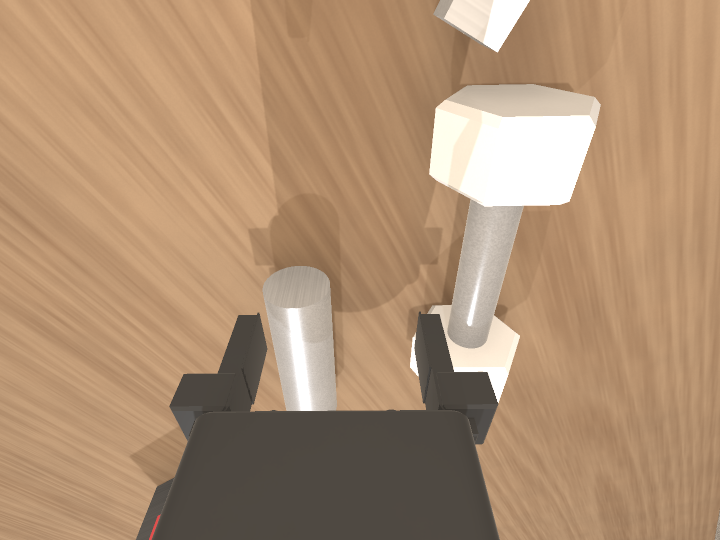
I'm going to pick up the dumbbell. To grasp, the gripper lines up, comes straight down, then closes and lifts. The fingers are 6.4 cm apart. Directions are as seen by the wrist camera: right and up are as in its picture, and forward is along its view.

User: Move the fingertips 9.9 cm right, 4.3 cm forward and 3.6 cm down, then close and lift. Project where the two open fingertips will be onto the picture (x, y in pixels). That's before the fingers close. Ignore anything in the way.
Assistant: (469, 386) and (588, 385)

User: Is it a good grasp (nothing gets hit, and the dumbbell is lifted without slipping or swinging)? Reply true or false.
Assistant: false
